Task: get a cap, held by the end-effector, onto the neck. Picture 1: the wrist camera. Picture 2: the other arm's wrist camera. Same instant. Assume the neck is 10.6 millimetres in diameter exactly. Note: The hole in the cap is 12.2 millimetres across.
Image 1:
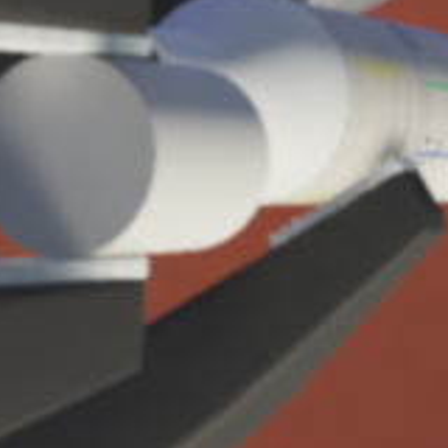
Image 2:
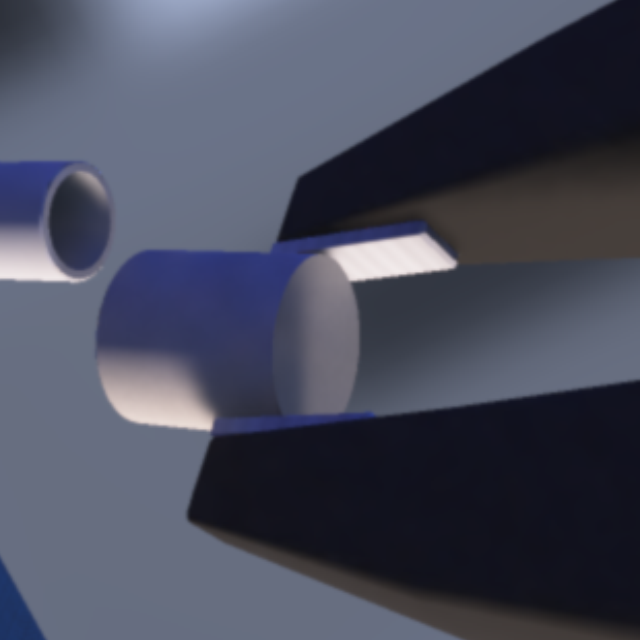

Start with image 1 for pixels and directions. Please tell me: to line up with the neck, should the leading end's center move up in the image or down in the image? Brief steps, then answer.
Leading end at (187, 157), neck at (120, 84)
Gap along the axis ≈ 4.2 mm
Pushed straight on, it lands at (213, 158)
Its miss has a component of 66.9 px down in the image
Scale that way ≈ 11.63 px/mm
Offset = 66.9 / 11.63 = 5.8 mm
Answer: Up
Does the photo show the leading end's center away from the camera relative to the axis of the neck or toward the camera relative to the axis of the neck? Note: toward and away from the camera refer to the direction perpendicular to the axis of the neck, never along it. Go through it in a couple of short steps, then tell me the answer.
Image 1: leading end at (187, 157), neck at (120, 84)
Image 2: leading end at (147, 335), neck at (80, 221)
Let g be the gap along the axis, d the offset away from image 1's camera, and s the offset downward in image 1
s ≈ 5.8 mm
In image 1 it looks -5.7 mm out along the axis: 0.53 g + 0.85 d - 0.03 s = -5.7
In image 2 it looks 5.9 mm out along the axis: 0.79 g - 0.5 d - 0.36 s = 5.9
Solving: g = 4.3 mm, d = -9.2 mm
Answer: Toward
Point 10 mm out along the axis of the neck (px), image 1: (50, 77)
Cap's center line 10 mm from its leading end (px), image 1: (118, 156)
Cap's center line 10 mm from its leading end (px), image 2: (244, 341)
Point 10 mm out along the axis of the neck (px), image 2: (176, 222)
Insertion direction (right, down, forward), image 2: [-0.89, 0.00, 0.45]
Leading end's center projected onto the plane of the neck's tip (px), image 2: (108, 333)
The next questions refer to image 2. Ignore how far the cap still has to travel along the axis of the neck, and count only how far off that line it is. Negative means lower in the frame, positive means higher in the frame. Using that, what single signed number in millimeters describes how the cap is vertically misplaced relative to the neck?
-9.8 mm
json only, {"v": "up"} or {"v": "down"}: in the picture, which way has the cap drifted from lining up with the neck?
{"v": "down"}
